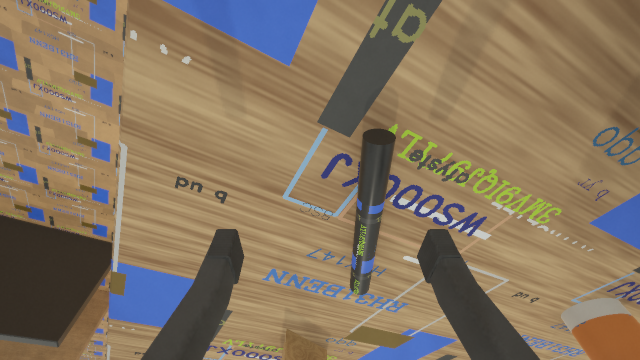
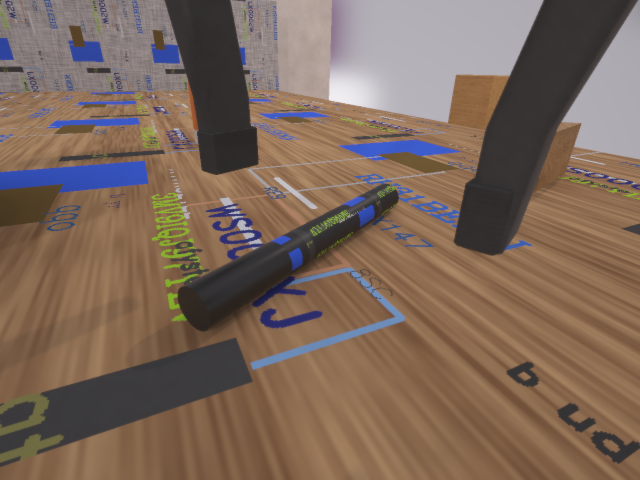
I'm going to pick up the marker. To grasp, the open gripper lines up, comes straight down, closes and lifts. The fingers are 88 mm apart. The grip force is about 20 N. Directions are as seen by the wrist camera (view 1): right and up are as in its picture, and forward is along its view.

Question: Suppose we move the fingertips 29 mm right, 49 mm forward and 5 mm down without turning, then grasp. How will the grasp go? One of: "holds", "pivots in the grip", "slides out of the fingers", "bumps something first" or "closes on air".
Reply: holds

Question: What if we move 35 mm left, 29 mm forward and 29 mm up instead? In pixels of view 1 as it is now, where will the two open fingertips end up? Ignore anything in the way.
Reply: (195, 182) and (344, 183)
